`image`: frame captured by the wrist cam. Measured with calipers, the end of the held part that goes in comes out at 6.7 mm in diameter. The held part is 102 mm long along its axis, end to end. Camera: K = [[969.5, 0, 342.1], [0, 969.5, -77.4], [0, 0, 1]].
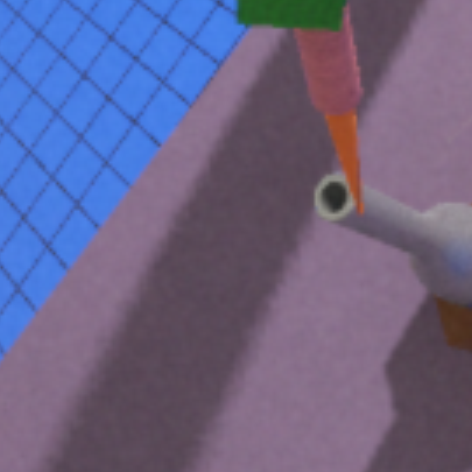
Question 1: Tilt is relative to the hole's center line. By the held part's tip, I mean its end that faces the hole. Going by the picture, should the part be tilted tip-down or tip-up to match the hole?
tip-up
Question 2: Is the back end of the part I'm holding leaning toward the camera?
Yes.
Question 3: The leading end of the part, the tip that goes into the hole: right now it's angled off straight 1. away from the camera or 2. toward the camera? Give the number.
1
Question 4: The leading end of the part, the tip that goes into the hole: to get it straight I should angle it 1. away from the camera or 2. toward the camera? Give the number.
2
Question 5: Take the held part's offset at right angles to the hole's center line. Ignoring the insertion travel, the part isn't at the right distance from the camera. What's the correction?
Move it farther from the camera.
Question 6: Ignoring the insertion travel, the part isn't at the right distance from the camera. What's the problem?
It's too close to the camera.
